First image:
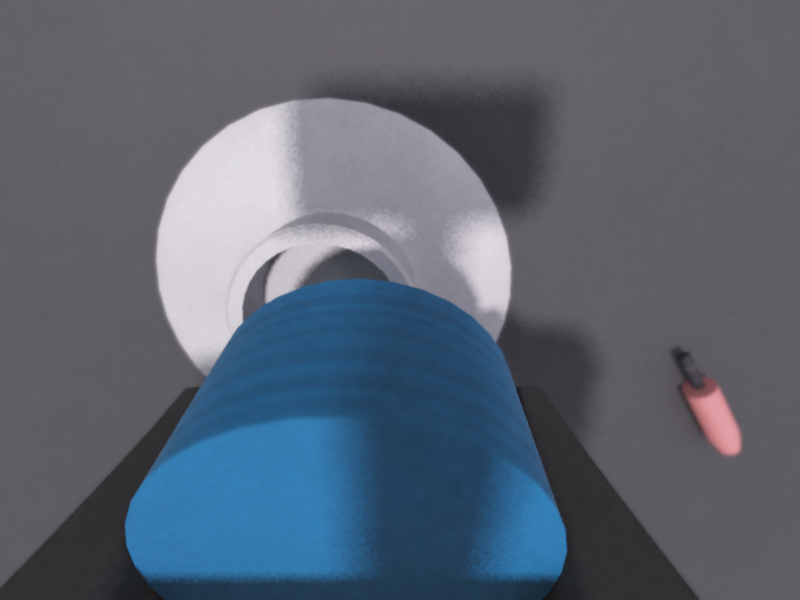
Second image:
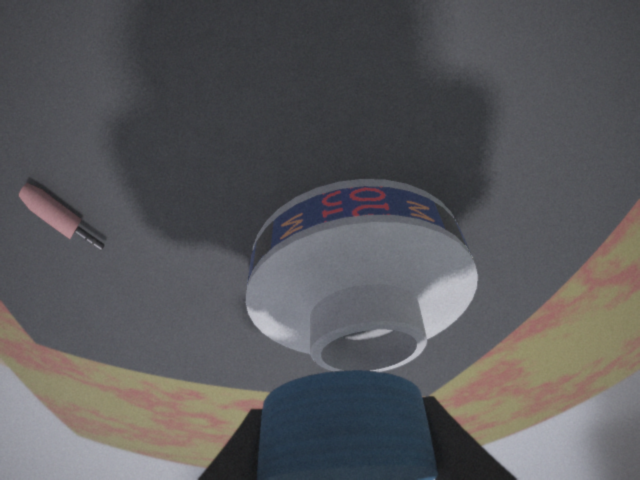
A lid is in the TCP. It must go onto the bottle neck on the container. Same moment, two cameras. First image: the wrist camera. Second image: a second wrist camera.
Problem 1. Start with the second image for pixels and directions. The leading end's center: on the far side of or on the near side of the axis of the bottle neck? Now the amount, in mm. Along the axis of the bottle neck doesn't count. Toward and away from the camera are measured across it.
6 mm to the near side
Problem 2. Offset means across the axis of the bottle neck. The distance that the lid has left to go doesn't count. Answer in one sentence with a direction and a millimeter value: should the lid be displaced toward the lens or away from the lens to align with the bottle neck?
It should be displaced 6 mm away from the lens.
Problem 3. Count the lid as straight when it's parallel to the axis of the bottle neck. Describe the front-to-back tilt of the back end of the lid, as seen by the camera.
Leaning toward the camera
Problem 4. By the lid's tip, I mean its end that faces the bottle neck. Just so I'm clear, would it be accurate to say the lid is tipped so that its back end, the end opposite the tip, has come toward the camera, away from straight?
Yes
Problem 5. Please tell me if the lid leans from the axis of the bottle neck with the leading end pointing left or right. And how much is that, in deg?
1° left
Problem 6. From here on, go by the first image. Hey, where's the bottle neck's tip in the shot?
[323, 321]
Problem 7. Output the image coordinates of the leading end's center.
[365, 406]
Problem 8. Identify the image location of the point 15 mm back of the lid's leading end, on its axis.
[357, 492]
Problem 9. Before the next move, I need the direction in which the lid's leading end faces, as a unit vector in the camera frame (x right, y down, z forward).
[0.00, -0.51, 0.86]
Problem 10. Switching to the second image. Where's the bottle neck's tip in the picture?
[369, 353]
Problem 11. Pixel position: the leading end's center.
[342, 410]
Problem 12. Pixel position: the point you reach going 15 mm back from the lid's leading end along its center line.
[345, 457]
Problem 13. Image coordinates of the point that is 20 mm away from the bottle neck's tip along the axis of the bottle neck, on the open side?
[375, 409]
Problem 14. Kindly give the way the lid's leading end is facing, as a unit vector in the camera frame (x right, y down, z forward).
[-0.02, -0.58, 0.81]
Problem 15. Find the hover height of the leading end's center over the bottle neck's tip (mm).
21
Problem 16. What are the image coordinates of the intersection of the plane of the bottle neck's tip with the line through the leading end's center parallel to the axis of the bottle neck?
[339, 348]
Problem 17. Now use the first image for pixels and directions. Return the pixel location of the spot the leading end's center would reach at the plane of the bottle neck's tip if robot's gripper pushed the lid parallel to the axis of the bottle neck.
[373, 346]
